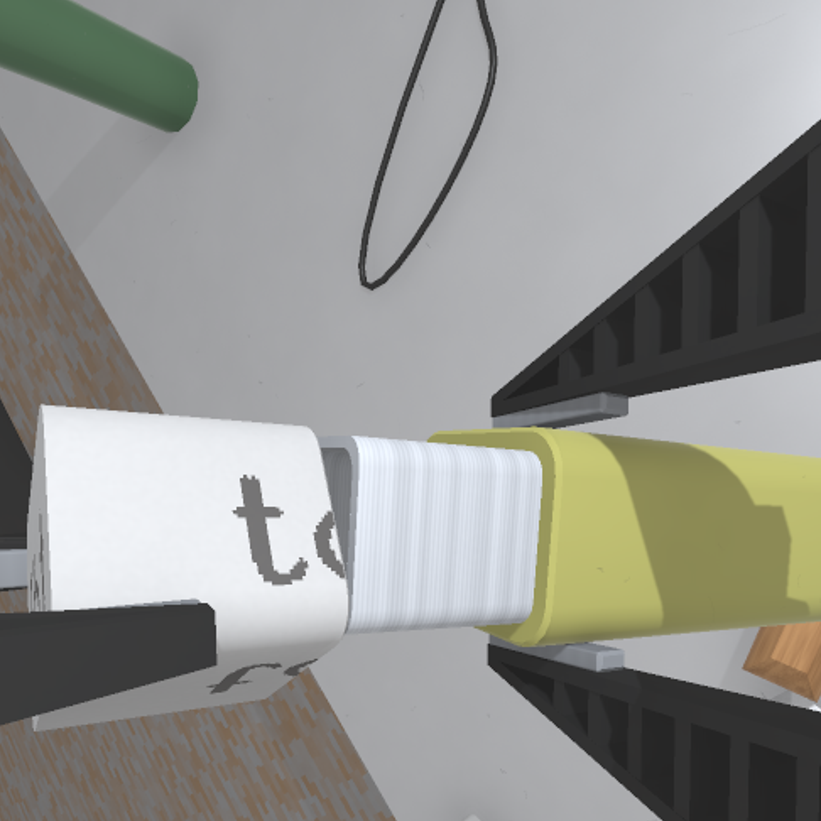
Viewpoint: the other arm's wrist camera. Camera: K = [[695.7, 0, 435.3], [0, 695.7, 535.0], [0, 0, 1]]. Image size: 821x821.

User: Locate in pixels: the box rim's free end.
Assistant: (307, 525)
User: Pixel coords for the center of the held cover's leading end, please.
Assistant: (282, 573)
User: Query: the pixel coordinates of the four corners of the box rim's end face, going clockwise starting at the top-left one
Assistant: (275, 438), (360, 434), (350, 641), (269, 591)
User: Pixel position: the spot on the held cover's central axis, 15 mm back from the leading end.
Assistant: (149, 578)
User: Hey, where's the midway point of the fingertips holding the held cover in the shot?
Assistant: (167, 585)
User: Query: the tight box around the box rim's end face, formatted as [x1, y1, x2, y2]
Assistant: [269, 434, 360, 641]
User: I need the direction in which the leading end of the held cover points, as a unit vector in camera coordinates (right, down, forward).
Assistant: [0.84, -0.01, 0.54]
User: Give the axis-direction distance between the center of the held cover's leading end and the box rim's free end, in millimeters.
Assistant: 2.9
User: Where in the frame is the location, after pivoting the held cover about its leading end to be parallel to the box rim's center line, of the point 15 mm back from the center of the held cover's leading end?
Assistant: (147, 575)
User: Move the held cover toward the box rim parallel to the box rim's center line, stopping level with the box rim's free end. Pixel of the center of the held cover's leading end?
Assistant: (305, 572)
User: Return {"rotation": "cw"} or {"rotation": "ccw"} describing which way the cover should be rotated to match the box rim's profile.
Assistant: {"rotation": "cw"}
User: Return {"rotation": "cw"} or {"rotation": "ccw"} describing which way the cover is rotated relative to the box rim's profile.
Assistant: {"rotation": "ccw"}
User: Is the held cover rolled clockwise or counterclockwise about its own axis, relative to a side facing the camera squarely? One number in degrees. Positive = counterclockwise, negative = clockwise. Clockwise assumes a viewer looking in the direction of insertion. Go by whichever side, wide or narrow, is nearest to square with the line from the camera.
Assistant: 21
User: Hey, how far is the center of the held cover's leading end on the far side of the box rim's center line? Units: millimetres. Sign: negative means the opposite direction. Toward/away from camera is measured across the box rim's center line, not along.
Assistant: 0.9
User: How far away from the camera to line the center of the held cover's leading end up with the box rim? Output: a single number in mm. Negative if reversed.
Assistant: -0.9
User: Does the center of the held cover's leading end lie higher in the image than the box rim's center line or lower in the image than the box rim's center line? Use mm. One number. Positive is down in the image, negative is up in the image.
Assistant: 5.7
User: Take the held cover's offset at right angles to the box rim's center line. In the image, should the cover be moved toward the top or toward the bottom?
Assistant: Top
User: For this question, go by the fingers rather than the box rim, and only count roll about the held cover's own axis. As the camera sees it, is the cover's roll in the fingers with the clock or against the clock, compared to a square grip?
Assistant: against the clock
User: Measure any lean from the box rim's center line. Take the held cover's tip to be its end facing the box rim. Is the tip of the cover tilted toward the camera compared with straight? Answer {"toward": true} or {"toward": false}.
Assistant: {"toward": false}
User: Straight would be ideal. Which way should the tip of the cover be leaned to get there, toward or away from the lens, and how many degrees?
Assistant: Toward the lens, 3°
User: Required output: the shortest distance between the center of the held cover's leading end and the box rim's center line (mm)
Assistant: 5.8
